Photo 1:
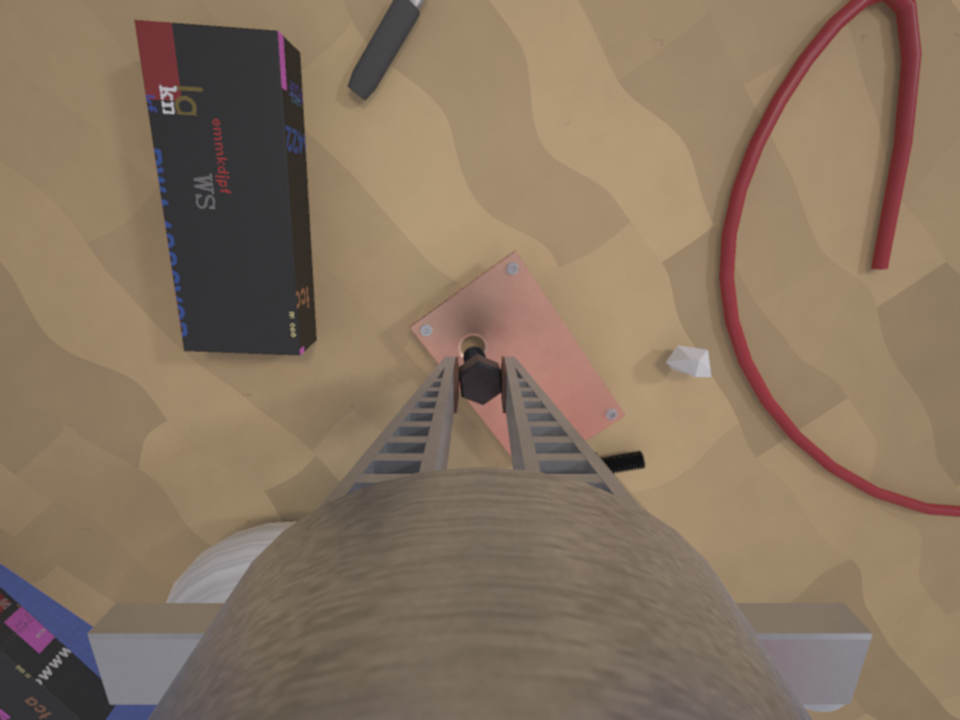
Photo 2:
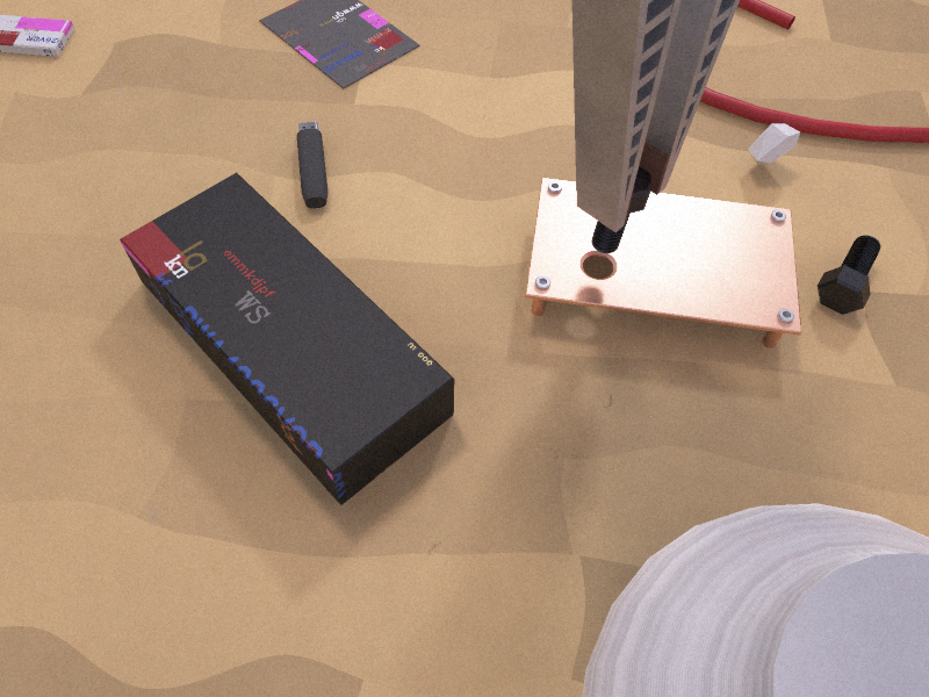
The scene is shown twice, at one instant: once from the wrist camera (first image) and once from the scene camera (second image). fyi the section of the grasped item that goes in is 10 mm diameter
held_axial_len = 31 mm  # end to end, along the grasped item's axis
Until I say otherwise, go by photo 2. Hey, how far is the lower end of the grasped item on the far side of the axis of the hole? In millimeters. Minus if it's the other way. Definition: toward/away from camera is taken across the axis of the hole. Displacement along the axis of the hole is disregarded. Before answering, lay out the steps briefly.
Photo 2: tip at [604, 243], hole at [598, 265]
Photo 1: tip at [474, 356], hole at [473, 347]
Let g be the gap along the axis, d the offset away from photo 2's camera, and s the offset to the right in photo 2
s ≈ 0.2 mm
In photo 2 it looks 7.7 mm out along the axis: 0.64 g + 0.77 d = 7.7
In photo 1 it looks 0.0 mm across the axis (right is positive): 0.92 d + 0.38 s = 0.0
Solving: g = 12.1 mm, d = -0.1 mm
Final answer: -0.1
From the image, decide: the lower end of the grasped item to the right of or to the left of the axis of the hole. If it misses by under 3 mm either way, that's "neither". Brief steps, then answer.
Tip at [604, 243], hole at [598, 265]
Gap along the axis ≈ 12.2 mm
Pushed straight in, it lands at [599, 265]
Its miss has a component of 0.7 px right
Scale that way ≈ 2.79 px/mm
Offset = 0.7 / 2.79 = 0.3 mm
Final answer: neither
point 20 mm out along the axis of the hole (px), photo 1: [474, 361]
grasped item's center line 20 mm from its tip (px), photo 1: [478, 373]
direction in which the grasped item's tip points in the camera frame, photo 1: [-0.10, -0.33, 0.94]
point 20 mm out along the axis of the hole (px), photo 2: [608, 228]
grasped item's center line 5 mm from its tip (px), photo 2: [608, 233]
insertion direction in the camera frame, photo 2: [-0.03, 0.53, 0.85]
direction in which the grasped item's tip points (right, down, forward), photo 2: [-0.08, 0.55, 0.83]
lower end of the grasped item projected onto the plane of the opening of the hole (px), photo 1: [473, 348]
